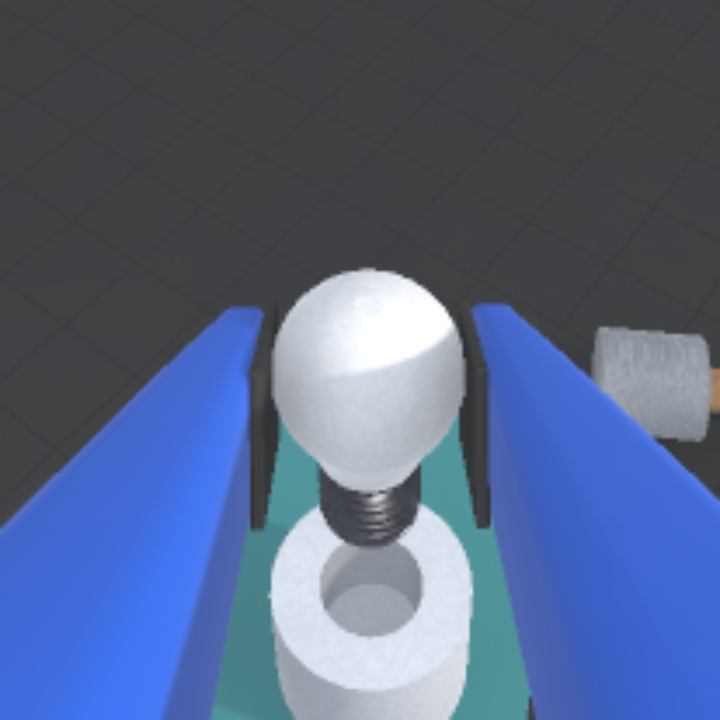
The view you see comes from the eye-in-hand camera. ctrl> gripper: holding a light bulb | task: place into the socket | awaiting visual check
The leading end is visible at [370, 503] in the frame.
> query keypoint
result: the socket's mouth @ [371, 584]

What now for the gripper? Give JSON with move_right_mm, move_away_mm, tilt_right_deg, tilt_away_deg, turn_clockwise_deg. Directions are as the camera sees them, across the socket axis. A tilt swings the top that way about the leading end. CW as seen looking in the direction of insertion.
{"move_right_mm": 0.0, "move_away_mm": 0.0, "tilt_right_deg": 0, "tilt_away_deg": 0, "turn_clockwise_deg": 0}
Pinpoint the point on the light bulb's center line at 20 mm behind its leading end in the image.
[368, 399]
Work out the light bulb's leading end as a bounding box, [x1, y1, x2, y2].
[321, 459, 418, 549]
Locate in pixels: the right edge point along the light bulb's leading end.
[418, 502]
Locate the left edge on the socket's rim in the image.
[319, 585]
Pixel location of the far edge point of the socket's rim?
[370, 535]
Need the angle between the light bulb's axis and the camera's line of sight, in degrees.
31.2
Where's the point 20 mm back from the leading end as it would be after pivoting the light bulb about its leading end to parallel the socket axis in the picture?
[368, 399]
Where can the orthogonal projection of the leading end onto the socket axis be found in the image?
[370, 503]
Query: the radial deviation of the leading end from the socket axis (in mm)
0.0
